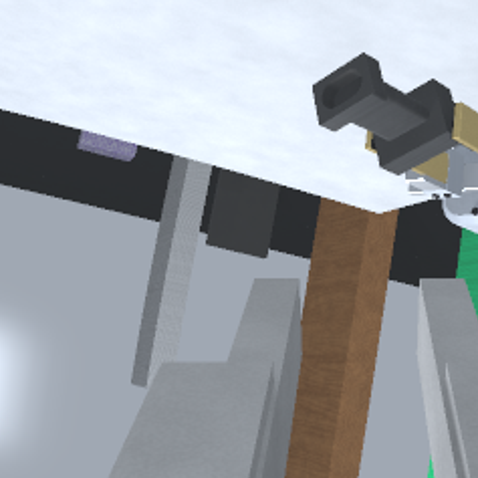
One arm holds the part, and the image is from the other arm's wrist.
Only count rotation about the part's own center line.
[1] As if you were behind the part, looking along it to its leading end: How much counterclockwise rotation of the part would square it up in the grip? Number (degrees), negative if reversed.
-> 21
